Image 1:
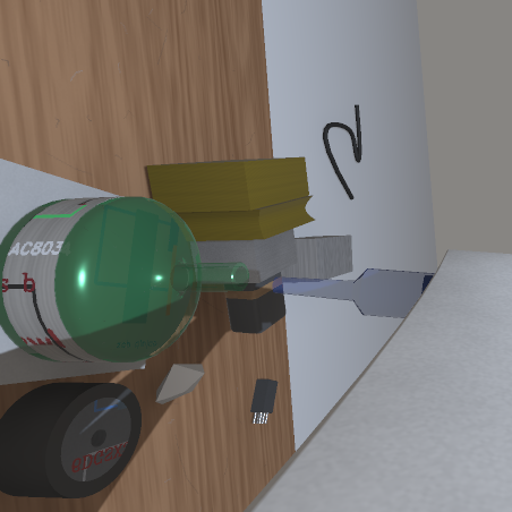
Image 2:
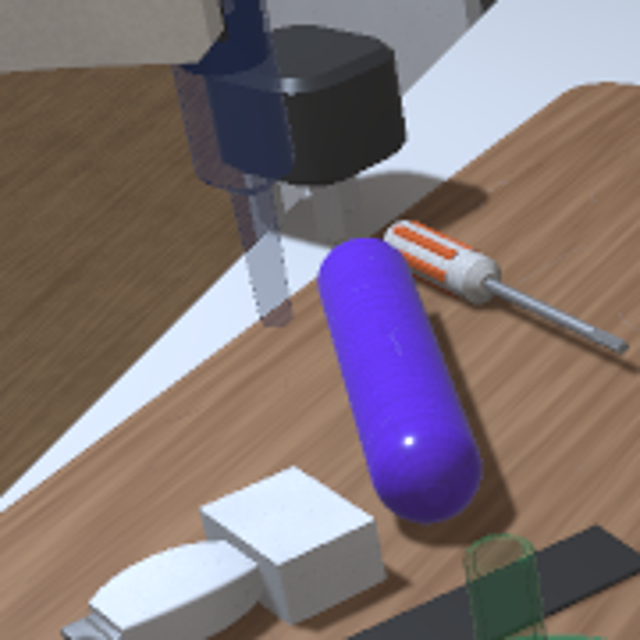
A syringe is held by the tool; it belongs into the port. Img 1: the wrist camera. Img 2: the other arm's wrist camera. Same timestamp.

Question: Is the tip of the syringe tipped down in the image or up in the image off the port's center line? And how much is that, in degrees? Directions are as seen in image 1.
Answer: Up, 5.1 deg

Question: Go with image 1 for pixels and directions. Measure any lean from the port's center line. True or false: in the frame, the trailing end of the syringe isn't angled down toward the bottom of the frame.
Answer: False

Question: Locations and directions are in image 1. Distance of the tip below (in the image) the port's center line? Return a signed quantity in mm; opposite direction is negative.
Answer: 2.5

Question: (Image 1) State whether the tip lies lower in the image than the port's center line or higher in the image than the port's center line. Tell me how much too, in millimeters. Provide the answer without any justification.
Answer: Lower, 2.5 mm

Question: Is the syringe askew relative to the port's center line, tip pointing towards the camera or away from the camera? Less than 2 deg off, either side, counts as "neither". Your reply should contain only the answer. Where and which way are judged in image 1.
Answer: Towards

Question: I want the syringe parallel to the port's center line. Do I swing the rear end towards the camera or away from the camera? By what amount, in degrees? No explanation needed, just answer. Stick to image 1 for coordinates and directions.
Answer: Towards, 5.8 deg

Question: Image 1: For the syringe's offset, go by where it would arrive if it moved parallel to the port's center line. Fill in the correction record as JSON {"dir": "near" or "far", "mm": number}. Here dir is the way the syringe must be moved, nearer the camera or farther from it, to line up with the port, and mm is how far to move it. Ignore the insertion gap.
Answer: {"dir": "far", "mm": 31.1}

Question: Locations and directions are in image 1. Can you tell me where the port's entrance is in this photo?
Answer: [241, 276]

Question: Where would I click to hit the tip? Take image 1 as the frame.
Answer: [276, 284]

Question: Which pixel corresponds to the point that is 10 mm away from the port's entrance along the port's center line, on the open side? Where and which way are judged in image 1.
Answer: [269, 276]

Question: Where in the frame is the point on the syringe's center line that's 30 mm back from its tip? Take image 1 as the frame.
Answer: [390, 293]

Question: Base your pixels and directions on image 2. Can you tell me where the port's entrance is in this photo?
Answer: [498, 551]

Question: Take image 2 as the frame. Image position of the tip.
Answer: [277, 318]

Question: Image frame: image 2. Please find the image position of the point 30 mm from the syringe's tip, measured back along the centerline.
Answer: [236, 119]

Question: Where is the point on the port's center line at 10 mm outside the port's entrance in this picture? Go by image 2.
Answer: [489, 489]

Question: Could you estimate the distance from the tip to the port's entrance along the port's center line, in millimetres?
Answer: 29.4 mm

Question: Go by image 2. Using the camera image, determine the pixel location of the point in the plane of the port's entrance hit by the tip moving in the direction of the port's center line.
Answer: [314, 503]

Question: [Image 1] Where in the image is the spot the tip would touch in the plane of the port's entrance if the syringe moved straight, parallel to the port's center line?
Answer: [171, 286]

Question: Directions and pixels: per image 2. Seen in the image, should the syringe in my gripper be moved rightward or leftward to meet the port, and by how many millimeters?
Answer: Rightward, 23.3 mm

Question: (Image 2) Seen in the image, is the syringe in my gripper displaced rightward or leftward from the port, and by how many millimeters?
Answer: Leftward, 23.3 mm
